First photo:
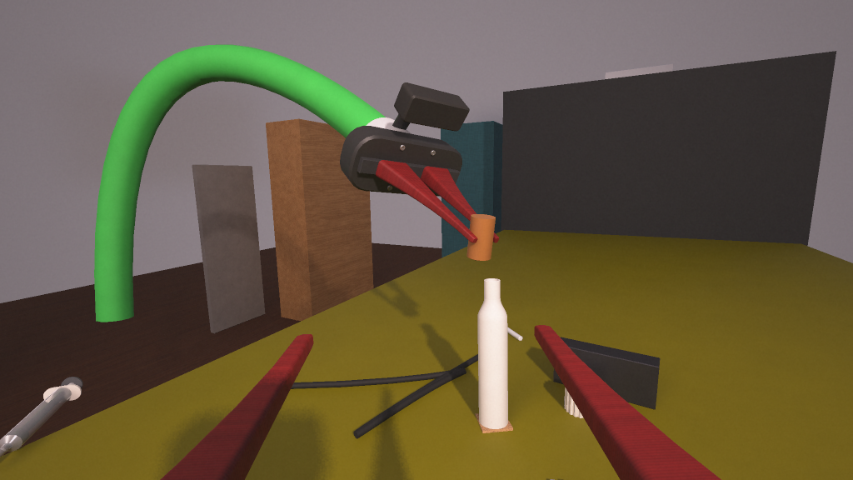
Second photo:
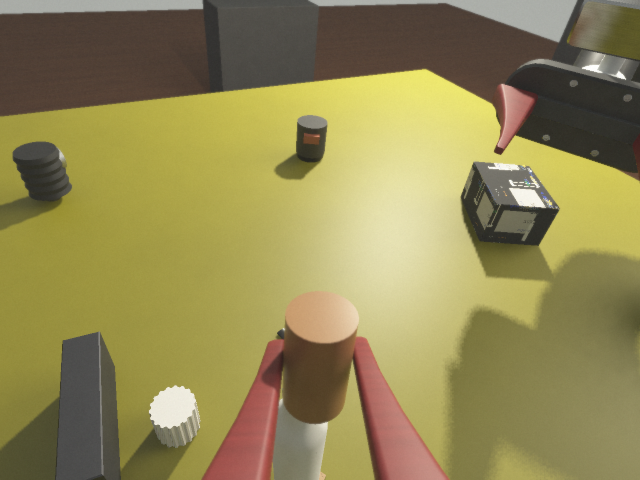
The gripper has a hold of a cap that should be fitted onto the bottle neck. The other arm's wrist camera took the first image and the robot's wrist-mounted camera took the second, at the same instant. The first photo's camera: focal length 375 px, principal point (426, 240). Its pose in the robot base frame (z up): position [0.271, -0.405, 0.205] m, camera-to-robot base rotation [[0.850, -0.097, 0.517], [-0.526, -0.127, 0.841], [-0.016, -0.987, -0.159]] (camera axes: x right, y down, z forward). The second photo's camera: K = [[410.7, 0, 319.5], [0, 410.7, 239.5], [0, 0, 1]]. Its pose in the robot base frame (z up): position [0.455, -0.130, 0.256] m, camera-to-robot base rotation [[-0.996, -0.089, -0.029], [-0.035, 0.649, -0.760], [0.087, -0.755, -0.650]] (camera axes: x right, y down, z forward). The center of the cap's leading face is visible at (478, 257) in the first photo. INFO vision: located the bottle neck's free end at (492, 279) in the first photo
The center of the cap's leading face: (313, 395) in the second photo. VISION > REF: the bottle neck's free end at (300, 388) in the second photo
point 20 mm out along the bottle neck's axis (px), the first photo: (491, 253)
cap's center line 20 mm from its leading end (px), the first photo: (481, 231)
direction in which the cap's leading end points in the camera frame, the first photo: [-0.07, 0.96, 0.26]
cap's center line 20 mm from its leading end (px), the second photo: (318, 347)
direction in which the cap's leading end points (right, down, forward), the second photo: [-0.07, 0.84, 0.54]
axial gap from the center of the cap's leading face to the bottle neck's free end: 16.2 mm
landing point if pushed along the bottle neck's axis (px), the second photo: (311, 418)
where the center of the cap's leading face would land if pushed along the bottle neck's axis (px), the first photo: (479, 278)

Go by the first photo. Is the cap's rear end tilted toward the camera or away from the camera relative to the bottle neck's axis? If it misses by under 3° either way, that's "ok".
toward

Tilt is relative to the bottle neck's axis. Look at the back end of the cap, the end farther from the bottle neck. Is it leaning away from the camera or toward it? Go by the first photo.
Toward it

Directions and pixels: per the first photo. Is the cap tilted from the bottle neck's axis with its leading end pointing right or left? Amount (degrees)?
7° left

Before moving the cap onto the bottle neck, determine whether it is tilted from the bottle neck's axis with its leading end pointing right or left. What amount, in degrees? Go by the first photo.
7° left

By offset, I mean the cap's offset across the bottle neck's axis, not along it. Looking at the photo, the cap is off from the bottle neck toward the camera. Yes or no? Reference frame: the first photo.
No

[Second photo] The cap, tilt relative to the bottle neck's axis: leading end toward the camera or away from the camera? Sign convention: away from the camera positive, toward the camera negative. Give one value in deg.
-12

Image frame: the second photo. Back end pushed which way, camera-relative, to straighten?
Toward the camera.

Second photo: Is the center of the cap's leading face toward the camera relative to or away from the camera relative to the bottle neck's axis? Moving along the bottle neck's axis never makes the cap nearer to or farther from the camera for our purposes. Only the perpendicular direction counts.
toward

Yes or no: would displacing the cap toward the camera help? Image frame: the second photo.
No

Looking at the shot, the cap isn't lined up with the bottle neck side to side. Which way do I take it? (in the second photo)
Left

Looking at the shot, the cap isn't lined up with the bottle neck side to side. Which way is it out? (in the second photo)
Right
